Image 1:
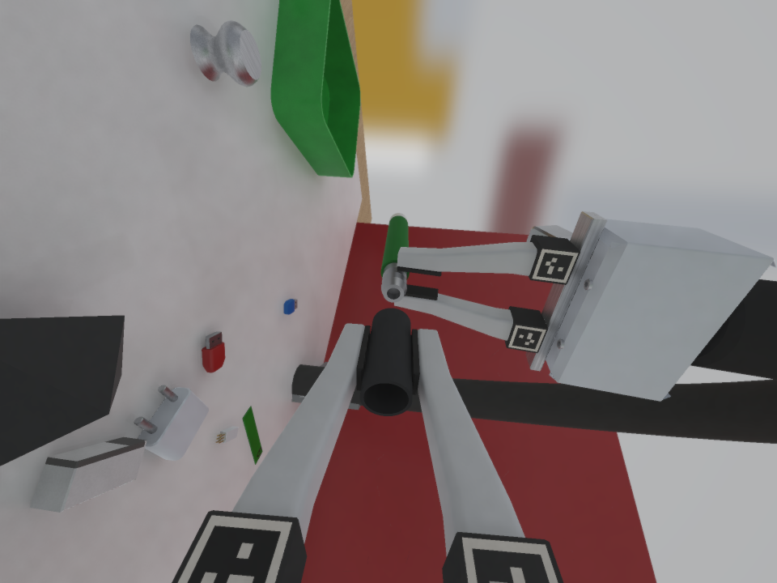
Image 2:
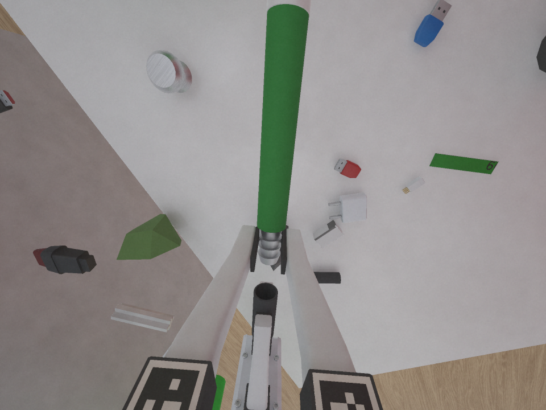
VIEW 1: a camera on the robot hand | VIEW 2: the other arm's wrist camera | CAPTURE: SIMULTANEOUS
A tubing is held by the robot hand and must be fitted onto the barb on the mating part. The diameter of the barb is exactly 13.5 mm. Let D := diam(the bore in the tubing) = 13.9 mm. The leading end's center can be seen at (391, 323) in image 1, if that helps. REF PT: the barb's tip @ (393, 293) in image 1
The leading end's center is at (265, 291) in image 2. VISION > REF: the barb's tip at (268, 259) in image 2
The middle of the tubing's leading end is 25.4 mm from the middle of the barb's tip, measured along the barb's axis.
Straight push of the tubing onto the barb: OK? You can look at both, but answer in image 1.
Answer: Yes. It's lined up and straight, so slide it straight on.

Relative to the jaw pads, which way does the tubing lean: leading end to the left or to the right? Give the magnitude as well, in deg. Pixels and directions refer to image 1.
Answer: 0.0°
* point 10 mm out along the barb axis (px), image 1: (392, 304)
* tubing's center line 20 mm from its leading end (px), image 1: (389, 356)
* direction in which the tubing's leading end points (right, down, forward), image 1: [0.05, -0.50, 0.86]
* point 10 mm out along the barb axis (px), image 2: (267, 272)
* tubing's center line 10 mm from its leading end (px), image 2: (265, 302)
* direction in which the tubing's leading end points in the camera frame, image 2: [0.07, -0.92, -0.38]
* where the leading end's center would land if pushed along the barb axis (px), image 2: (268, 259)
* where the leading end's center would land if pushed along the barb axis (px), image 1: (393, 293)
